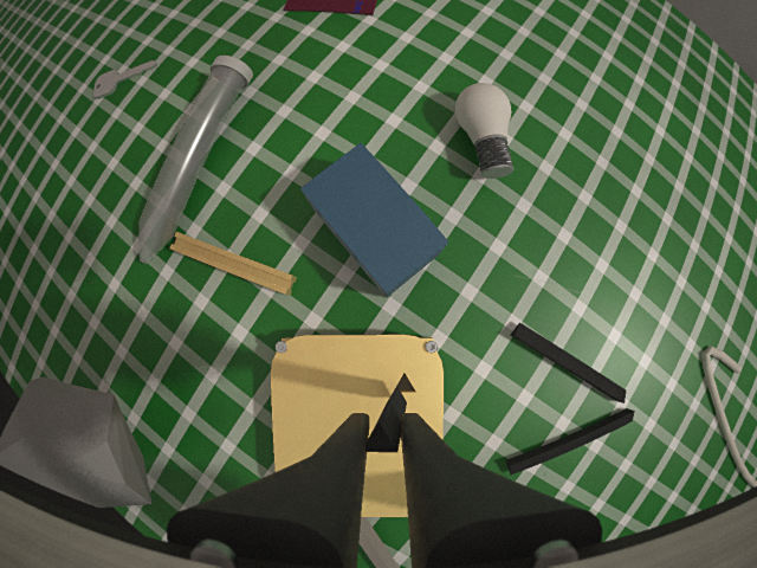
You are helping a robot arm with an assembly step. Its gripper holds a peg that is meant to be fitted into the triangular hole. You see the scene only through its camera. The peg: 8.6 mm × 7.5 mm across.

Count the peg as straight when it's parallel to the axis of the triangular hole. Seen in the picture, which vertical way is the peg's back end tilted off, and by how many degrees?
Up, 2.5°

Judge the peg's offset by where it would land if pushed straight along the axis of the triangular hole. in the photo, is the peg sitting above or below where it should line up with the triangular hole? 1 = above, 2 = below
2

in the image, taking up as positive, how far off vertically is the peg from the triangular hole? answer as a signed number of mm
-3.6 mm

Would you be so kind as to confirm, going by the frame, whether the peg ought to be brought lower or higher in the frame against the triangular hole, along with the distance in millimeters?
Higher, 3.6 mm

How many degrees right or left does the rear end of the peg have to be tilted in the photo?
4.8° right.

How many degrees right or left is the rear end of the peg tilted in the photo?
4.8° left.

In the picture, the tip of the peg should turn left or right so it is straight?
left

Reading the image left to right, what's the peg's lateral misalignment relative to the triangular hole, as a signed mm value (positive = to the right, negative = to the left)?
-3.5 mm
